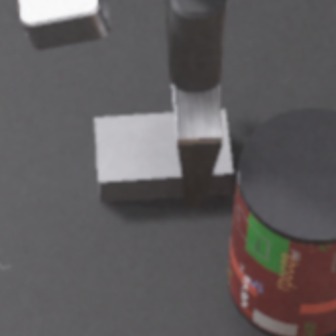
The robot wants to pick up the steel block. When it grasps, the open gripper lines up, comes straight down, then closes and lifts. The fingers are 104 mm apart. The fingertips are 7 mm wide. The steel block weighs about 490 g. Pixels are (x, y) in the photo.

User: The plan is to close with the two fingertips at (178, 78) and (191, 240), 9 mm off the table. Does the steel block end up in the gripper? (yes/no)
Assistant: yes
